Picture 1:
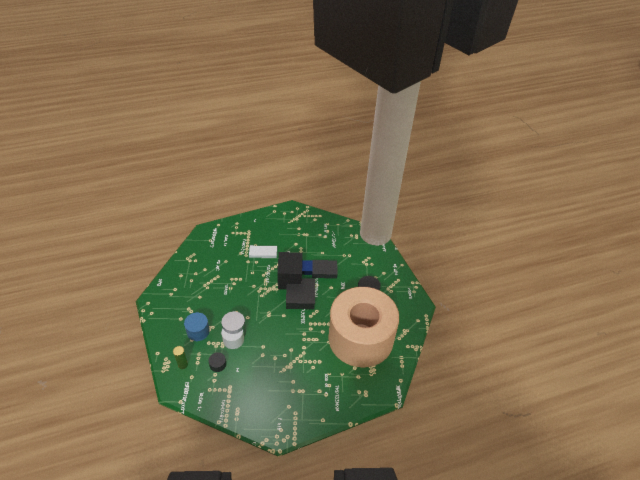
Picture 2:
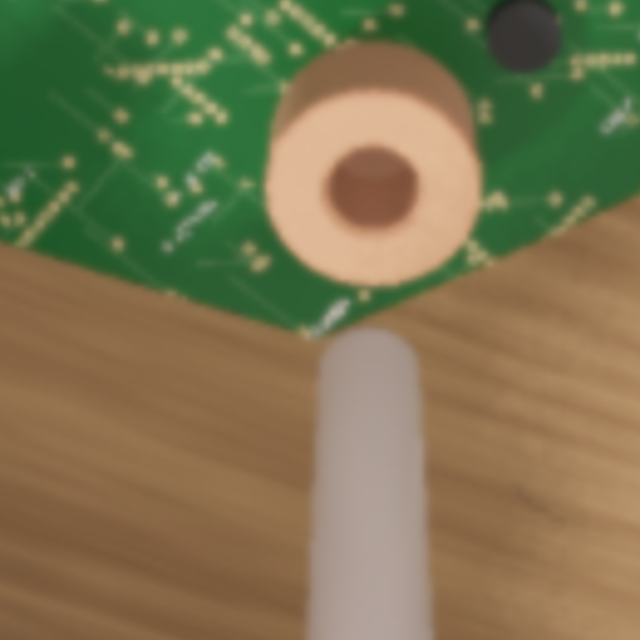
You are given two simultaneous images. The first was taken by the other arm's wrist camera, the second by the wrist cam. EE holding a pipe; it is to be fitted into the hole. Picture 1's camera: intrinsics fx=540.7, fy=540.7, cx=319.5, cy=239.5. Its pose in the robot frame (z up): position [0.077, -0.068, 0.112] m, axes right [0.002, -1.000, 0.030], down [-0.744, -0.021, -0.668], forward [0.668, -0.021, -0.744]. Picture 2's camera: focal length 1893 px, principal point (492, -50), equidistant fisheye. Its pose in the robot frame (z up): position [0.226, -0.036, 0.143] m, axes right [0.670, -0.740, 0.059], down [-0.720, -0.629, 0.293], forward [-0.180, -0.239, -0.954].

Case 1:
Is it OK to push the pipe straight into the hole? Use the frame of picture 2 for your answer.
Yes. It's lined up and straight, so guide it straight in.
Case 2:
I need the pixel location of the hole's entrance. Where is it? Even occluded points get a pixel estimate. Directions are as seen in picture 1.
(364, 313)
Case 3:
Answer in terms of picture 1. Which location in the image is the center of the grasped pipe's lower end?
(375, 233)
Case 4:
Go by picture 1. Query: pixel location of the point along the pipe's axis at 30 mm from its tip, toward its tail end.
(391, 136)
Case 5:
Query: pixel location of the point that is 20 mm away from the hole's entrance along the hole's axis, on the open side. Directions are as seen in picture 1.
(371, 272)
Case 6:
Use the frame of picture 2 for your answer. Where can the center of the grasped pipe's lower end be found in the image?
(368, 372)
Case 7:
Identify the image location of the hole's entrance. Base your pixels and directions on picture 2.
(373, 191)
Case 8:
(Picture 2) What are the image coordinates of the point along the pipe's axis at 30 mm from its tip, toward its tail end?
(369, 597)
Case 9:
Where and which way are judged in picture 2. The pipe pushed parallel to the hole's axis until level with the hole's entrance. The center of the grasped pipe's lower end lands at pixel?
(369, 188)
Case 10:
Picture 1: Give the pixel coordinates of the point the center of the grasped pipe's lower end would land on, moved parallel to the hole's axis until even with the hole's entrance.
(363, 313)
